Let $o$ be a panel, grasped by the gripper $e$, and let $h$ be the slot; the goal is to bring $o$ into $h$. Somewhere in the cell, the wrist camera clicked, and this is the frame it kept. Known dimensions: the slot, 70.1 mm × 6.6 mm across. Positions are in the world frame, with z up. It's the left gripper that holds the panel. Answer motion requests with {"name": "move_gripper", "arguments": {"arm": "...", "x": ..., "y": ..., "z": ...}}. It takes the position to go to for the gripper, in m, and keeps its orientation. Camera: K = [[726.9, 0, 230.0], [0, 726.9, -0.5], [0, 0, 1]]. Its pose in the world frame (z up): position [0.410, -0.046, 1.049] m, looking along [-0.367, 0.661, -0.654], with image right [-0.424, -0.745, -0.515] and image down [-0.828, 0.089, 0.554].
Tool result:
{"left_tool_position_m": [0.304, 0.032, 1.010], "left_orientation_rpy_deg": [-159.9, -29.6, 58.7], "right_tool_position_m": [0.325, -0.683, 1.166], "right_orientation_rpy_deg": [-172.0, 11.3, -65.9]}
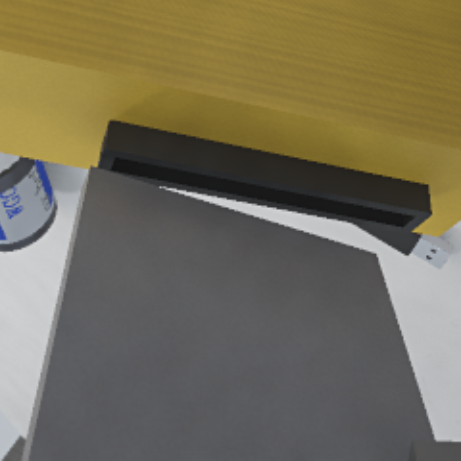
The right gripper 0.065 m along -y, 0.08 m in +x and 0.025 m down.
{"name": "move_gripper", "arguments": {"arm": "right", "x": 0.405, "y": -0.748, "z": 1.141}}
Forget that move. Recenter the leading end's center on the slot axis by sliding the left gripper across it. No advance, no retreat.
{"name": "move_gripper", "arguments": {"arm": "left", "x": 0.304, "y": 0.024, "z": 1.007}}
